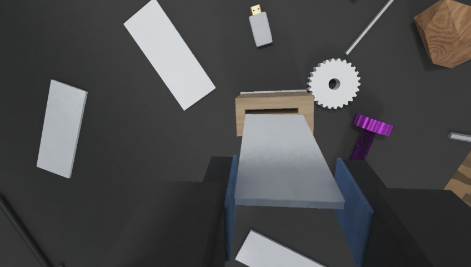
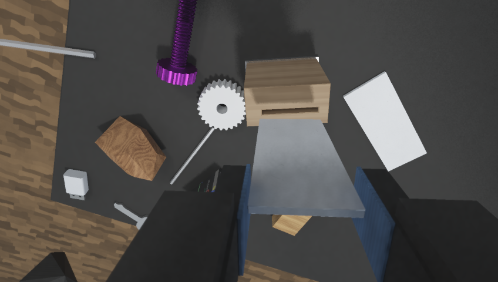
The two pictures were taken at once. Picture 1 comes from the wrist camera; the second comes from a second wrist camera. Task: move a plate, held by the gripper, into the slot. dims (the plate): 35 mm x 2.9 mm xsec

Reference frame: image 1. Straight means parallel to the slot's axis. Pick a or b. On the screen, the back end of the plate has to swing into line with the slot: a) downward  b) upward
b
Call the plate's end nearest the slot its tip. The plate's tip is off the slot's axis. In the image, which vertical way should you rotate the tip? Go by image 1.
Down
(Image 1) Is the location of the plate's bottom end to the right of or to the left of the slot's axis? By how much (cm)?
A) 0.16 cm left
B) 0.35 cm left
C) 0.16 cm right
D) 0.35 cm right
C
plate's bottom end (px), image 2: [289, 121]
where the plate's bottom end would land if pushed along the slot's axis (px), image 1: [273, 113]
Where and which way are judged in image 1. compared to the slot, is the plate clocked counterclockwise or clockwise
clockwise
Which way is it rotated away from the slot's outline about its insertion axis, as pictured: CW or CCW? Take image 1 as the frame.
CW
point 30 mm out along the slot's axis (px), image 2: [294, 135]
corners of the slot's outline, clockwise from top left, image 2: [261, 110], [318, 107], [318, 112], [262, 114]
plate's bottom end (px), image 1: [273, 116]
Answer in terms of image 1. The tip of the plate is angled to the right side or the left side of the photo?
It is angled to the left side.
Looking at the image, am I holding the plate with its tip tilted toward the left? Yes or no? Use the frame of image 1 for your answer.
Yes
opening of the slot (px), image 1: [271, 111]
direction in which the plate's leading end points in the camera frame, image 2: [0.08, -0.37, 0.93]
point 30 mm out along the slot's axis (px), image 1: [271, 117]
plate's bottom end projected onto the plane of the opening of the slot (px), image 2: [287, 109]
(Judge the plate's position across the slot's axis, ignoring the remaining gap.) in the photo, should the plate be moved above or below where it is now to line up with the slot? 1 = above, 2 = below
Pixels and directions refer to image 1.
1
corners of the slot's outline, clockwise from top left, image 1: [244, 109], [298, 108], [298, 113], [245, 114]
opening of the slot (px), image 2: [289, 111]
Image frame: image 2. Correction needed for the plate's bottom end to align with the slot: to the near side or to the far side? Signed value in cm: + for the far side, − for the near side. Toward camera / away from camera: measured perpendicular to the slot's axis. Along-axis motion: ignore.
+0.15
